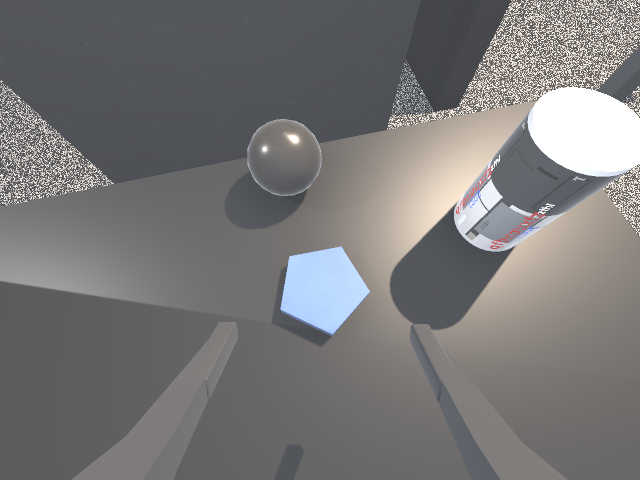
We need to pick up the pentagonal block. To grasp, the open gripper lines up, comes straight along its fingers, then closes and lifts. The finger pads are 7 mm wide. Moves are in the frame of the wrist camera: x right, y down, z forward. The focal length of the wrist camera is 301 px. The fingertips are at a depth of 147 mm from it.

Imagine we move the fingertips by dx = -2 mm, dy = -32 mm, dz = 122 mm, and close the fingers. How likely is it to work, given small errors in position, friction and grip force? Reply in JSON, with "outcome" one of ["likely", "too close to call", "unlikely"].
{"outcome": "too close to call"}

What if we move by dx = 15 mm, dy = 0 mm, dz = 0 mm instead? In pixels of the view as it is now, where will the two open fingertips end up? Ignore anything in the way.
(268, 330) and (440, 332)

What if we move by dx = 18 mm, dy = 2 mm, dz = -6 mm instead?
(272, 338) and (451, 341)

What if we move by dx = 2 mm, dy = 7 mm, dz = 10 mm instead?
(246, 337) and (407, 339)

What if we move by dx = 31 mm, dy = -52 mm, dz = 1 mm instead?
(301, 225) and (473, 226)

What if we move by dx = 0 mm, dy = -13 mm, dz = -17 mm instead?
(227, 311) and (421, 313)

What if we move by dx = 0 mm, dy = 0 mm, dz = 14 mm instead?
(244, 322) and (402, 324)

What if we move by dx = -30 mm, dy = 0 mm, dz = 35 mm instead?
(203, 313) and (342, 314)

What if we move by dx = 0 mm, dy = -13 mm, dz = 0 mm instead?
(237, 303) and (409, 305)
